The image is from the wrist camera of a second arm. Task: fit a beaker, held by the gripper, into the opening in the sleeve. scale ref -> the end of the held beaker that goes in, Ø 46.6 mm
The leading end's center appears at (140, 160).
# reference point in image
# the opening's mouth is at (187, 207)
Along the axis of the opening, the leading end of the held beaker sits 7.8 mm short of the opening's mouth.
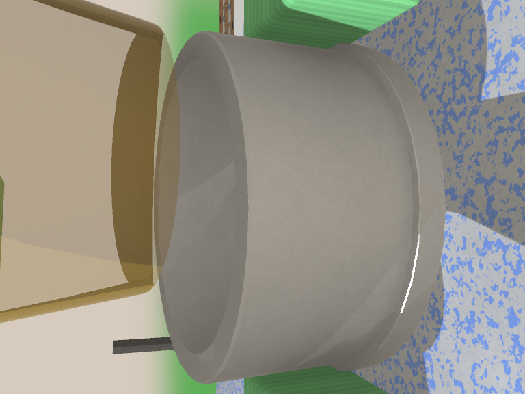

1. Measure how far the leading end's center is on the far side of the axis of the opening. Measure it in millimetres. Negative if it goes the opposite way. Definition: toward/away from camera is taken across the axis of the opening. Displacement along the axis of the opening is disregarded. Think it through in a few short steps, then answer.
Leading end at (140, 160), opening at (187, 207)
Gap along the axis ≈ 7.8 mm
Pushed straight in, it lands at (183, 162)
Its miss has a component of 3.8 px farther from the camera
Scale that way ≈ 1.4 px/mm
Offset = 3.8 / 1.4 = 2.7 mm
So: 2.7
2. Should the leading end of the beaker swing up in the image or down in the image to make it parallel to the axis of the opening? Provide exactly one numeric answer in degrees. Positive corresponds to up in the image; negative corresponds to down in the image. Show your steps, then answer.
Leading end at (140, 160)
20 mm back along its center line: (13, 153)
If it were straight, that would be at (13, 155)
The difference has a component of 2.2 px up in the image
At about 6.29 px/mm, that's 2.2 / 6.29 = 0.3 mm
Its back end leans asin(0.3 / 20) = 1° that way, so its leading end points down in the image
So: 1
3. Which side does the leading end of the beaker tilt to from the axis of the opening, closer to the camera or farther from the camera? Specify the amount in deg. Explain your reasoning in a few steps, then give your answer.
Leading end at (140, 160)
20 mm back along its center line: (13, 153)
If it were straight, that would be at (13, 155)
The difference has a component of 0.5 px closer to the camera
At about 0.46 px/mm, that's 0.5 / 0.46 = 1.1 mm
Its back end leans asin(1.1 / 20) = 3° that way, so its leading end points farther from the camera
So: Farther, 3 deg
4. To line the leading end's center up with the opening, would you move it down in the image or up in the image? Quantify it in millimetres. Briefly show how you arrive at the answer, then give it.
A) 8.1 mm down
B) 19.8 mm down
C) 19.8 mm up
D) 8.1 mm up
Leading end at (140, 160), opening at (187, 207)
Gap along the axis ≈ 7.8 mm
Pushed straight in, it lands at (183, 162)
Its miss has a component of 44.9 px up in the image
Scale that way ≈ 5.51 px/mm
Offset = 44.9 / 5.51 = 8.1 mm
So: A
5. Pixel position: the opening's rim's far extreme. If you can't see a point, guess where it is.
(158, 202)
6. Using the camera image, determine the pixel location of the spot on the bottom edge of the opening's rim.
(185, 347)
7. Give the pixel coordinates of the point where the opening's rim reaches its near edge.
(236, 215)
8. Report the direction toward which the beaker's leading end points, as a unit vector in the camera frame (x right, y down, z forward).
[0.88, 0.01, 0.47]
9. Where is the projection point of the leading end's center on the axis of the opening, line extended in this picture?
(142, 207)
